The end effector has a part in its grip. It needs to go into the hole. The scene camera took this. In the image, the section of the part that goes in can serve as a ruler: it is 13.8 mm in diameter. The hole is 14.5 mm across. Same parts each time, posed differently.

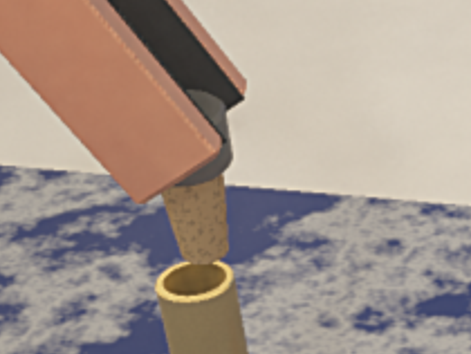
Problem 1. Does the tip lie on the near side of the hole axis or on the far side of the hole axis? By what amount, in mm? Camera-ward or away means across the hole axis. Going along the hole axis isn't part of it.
0.9 mm to the near side
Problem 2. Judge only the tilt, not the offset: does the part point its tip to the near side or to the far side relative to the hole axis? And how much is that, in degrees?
5° to the far side
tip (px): (205,250)
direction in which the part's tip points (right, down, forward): [0.04, 0.75, 0.66]

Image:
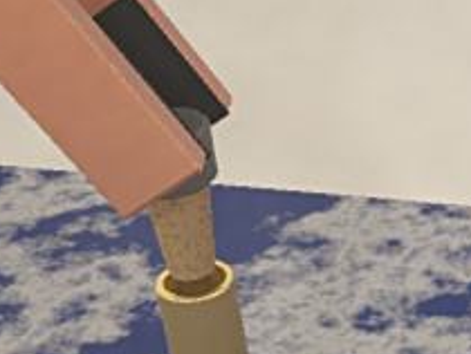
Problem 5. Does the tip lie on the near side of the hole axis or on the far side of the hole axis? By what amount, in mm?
0.0 mm
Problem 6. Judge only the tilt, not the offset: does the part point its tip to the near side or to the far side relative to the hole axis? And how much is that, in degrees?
0°
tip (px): (192,268)
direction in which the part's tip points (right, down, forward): [0.06, 0.80, 0.60]

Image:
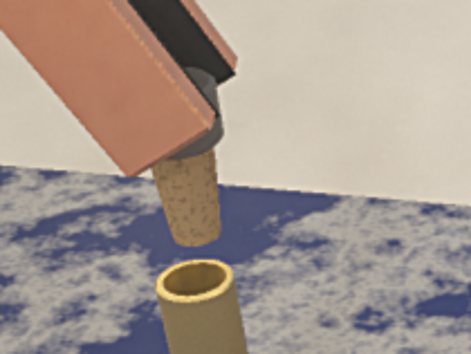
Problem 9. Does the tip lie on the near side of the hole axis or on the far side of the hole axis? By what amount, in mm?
2.5 mm to the near side
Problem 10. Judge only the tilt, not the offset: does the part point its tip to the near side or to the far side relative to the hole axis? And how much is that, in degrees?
0°
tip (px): (197,234)
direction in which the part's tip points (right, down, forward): [0.06, 0.80, 0.60]

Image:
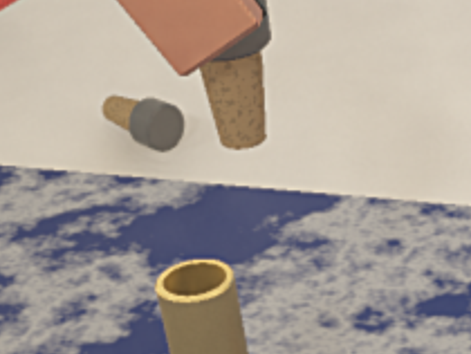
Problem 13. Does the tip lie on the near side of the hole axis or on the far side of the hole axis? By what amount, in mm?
16.9 mm to the far side
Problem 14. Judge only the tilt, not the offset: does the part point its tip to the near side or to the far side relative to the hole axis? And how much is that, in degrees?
0°
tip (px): (243,139)
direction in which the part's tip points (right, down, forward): [0.06, 0.80, 0.60]

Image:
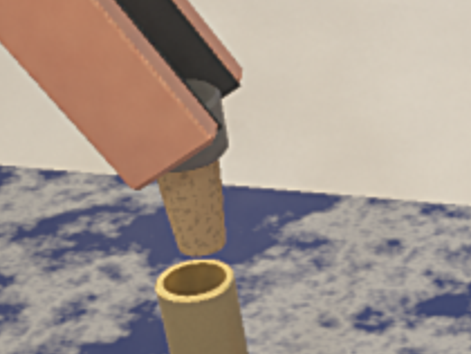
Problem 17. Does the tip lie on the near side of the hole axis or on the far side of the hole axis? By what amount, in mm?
1.1 mm to the near side
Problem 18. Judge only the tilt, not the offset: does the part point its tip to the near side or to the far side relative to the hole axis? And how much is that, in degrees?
0°
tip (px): (202,244)
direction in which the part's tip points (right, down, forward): [0.06, 0.80, 0.60]

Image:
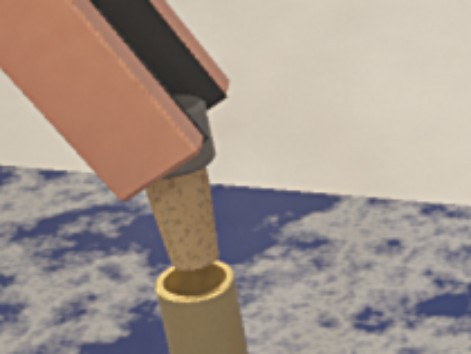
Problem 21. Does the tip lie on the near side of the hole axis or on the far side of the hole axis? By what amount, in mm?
1.5 mm to the near side
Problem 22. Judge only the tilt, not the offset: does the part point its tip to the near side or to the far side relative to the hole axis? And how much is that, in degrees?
9° to the near side
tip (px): (195,260)
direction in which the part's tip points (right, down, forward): [0.14, 0.87, 0.47]

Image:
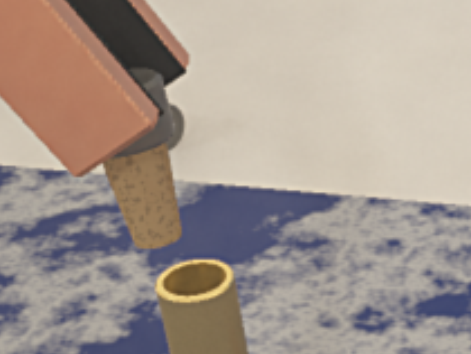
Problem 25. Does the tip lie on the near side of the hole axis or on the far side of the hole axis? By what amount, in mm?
2.6 mm to the near side
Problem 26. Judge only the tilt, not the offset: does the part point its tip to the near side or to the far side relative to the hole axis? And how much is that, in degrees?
7° to the near side
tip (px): (158,238)
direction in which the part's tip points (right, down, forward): [0.15, 0.85, 0.51]

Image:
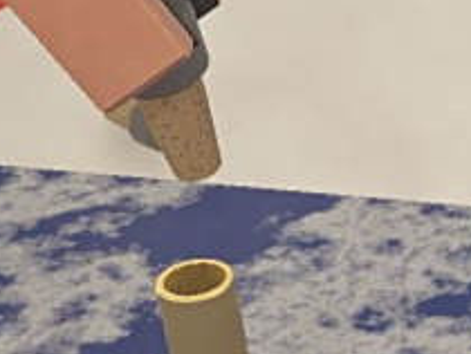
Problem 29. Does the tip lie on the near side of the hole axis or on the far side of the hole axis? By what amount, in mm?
7.1 mm to the near side
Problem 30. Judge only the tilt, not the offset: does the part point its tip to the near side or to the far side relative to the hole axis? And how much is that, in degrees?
7° to the far side
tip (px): (197,166)
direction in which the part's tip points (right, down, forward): [0.17, 0.69, 0.70]
